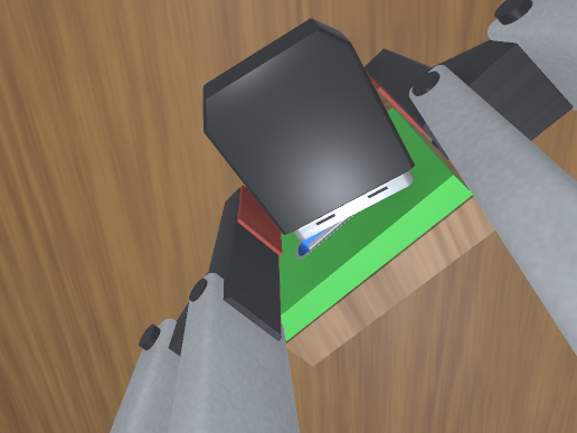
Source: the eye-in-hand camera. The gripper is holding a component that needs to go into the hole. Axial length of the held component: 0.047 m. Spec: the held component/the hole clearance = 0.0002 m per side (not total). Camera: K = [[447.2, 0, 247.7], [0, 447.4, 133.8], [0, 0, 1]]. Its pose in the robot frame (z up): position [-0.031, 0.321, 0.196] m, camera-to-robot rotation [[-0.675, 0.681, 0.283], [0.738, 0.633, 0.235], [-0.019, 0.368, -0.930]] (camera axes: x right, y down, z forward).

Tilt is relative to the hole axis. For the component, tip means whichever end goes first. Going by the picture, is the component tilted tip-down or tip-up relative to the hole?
tip-down
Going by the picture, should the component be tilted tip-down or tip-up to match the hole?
tip-up
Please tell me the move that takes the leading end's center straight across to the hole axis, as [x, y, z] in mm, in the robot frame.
[8.0, 0.0, -10.9]
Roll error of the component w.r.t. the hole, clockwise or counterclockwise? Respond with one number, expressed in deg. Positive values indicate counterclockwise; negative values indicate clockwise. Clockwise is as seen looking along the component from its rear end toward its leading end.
0.0
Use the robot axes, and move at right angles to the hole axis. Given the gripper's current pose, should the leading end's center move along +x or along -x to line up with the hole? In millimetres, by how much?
+x, 8.0 mm
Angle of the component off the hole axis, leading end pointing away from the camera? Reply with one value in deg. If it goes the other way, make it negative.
12.5
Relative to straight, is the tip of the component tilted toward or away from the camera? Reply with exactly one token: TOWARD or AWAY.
AWAY
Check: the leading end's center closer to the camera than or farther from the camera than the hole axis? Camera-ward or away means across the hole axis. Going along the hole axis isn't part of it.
Closer
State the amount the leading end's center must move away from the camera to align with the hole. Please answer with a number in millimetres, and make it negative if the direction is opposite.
12.7
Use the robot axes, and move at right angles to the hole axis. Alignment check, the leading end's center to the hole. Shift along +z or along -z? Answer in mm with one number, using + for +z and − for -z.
-10.9
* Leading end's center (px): (352, 206)
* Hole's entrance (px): (339, 217)
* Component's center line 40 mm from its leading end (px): (275, 85)
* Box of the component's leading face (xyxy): [296, 171, 412, 240]
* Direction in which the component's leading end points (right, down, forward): [0.53, 0.73, 0.43]
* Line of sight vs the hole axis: 61.0°
